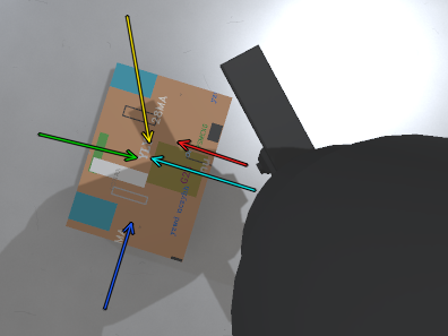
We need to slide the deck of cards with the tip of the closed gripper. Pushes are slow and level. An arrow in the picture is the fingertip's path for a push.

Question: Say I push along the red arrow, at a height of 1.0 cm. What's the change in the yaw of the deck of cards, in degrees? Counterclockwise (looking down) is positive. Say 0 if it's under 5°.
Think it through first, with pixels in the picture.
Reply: The push goes from [246, 165] to [179, 142].
In the picture, it goes mostly left.
The center of mass is at [151, 159].
The push's line passes above the center of mass.
Pushing left, above the center of mass, turns it counterclockwise.
Answer: 27
